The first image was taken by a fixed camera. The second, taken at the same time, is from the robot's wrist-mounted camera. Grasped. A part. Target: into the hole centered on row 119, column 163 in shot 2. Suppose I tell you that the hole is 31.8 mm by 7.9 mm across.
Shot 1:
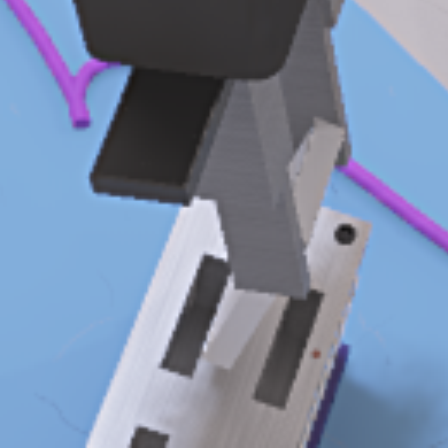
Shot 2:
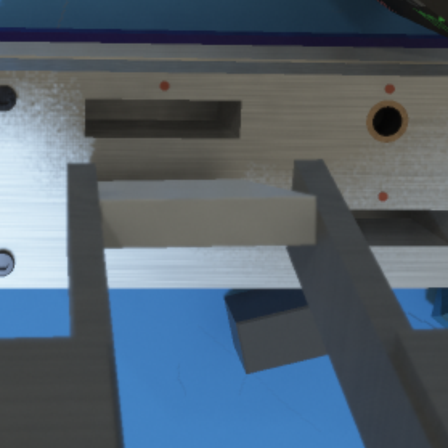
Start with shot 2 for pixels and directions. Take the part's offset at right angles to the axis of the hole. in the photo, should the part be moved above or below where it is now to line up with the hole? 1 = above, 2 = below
1
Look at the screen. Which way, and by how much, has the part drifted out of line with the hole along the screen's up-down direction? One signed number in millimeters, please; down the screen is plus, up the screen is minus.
+14.6 mm
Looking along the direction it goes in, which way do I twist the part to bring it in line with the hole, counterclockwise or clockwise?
Twist it 2° clockwise.
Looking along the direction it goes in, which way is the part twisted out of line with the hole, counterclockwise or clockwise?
It's twisted 2° counterclockwise out of line.
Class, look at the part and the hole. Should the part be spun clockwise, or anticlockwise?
clockwise
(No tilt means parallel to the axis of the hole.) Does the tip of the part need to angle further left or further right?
Further left
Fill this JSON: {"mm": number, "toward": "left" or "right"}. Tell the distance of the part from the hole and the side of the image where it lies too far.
{"mm": 0.9, "toward": "left"}
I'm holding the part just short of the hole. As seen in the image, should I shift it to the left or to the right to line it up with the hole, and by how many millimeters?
To the right, 0.9 mm
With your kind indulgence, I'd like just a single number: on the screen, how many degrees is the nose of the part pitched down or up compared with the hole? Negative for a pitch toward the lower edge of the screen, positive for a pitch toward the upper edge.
-10°
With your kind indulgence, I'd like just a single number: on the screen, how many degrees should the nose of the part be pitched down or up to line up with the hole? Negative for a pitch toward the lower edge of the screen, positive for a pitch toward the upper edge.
+10°
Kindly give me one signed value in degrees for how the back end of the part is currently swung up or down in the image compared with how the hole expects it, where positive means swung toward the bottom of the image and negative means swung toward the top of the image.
-10°
